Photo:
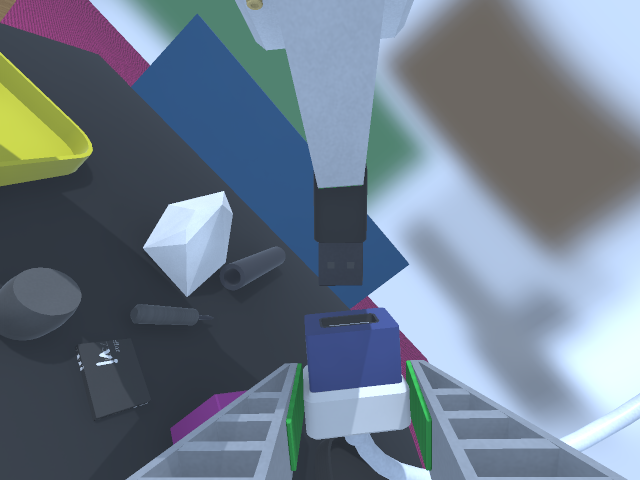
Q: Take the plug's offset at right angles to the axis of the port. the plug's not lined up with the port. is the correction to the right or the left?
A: to the right
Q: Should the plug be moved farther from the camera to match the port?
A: No
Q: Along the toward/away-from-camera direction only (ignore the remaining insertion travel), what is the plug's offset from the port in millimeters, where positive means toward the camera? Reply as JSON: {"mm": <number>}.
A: {"mm": -12.6}
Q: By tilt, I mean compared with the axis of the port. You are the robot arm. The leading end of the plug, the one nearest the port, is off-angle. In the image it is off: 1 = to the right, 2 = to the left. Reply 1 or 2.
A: 2
